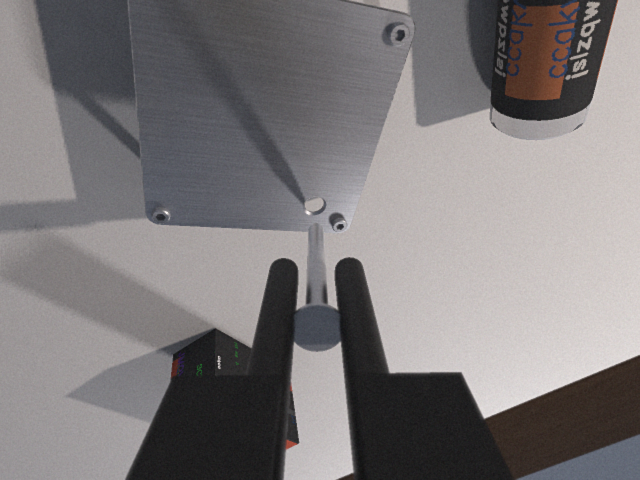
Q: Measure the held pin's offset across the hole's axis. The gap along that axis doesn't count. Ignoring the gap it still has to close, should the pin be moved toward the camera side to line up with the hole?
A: Yes
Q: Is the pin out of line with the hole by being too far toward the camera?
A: No
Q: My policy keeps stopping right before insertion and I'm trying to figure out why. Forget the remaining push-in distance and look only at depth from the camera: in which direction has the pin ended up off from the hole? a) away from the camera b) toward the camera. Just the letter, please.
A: a
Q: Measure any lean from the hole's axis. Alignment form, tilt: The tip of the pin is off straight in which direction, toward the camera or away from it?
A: The tip is off straight by 21° away from the camera.
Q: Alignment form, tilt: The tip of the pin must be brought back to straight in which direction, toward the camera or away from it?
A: The tip must be brought back 21° toward the camera.
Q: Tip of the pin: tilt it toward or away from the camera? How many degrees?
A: Toward, 21°
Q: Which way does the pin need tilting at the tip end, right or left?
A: Left
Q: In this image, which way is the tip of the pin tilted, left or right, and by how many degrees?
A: Right, 5 degrees
